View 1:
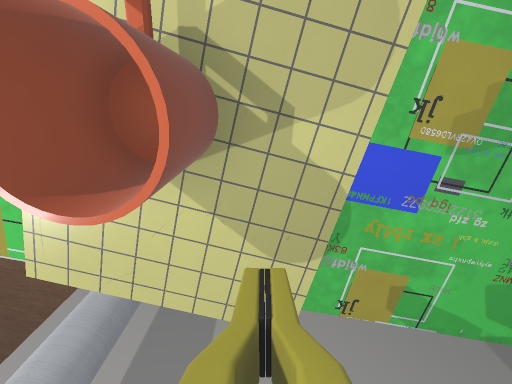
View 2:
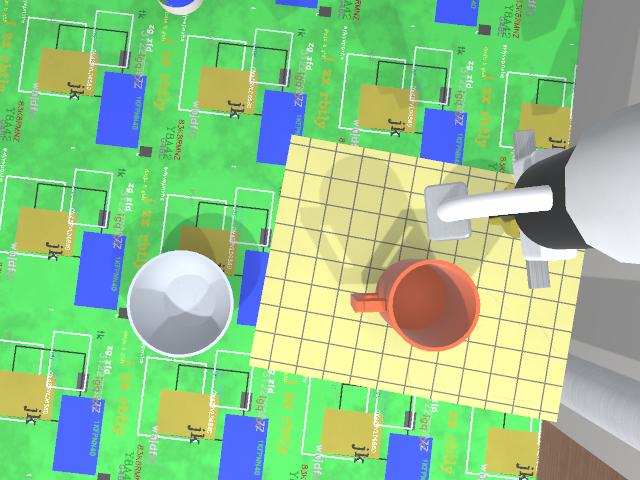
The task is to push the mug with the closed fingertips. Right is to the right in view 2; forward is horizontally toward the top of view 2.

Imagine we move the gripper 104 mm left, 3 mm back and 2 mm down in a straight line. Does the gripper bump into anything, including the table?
No
